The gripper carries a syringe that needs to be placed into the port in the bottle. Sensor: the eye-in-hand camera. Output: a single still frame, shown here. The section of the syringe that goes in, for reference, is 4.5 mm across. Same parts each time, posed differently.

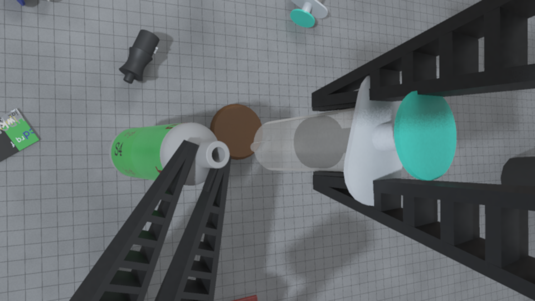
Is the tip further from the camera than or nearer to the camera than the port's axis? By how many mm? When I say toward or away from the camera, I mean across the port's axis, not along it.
4.4 mm further
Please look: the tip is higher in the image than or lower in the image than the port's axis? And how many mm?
3.4 mm higher
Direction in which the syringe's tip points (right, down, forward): [-0.55, 0.03, 0.84]
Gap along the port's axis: 20.3 mm

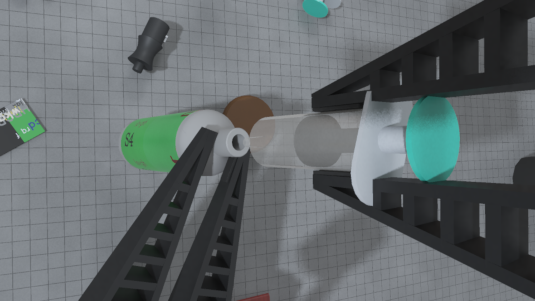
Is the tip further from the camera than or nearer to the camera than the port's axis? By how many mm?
0.0 mm
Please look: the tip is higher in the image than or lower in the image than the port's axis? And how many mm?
0.0 mm
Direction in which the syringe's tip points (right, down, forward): [-0.62, -0.01, 0.79]
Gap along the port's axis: 5.5 mm

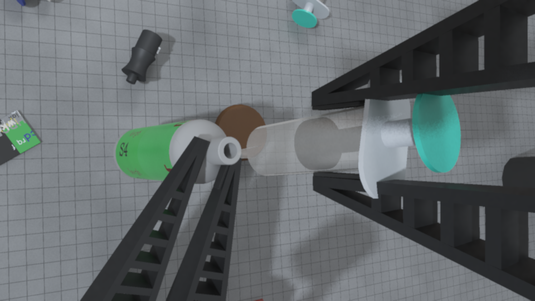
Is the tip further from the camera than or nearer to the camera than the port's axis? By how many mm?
3.4 mm nearer
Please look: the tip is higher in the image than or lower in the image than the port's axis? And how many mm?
1.4 mm lower
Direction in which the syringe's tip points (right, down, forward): [-0.66, 0.09, 0.75]
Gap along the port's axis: 13.1 mm

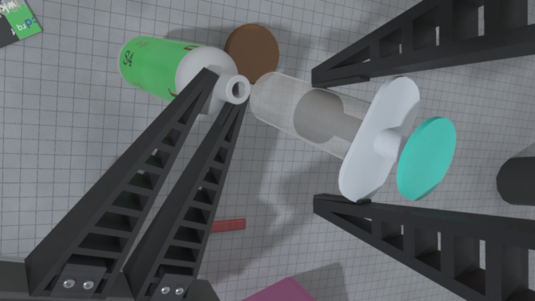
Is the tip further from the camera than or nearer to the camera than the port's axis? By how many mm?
0.4 mm nearer
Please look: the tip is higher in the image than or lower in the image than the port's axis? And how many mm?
1.7 mm higher
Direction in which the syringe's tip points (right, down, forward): [-0.60, -0.33, 0.73]
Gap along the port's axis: 6.2 mm

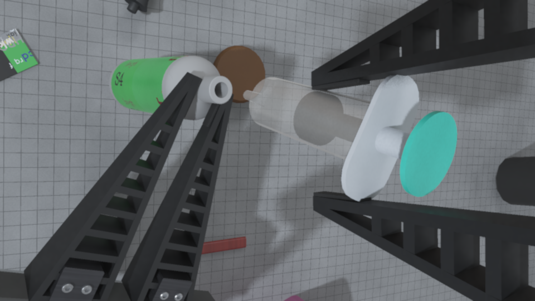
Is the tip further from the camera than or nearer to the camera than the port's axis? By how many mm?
0.4 mm nearer
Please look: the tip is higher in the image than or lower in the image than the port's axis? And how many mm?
1.3 mm lower
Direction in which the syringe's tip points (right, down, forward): [-0.61, -0.29, 0.74]
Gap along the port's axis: 19.8 mm
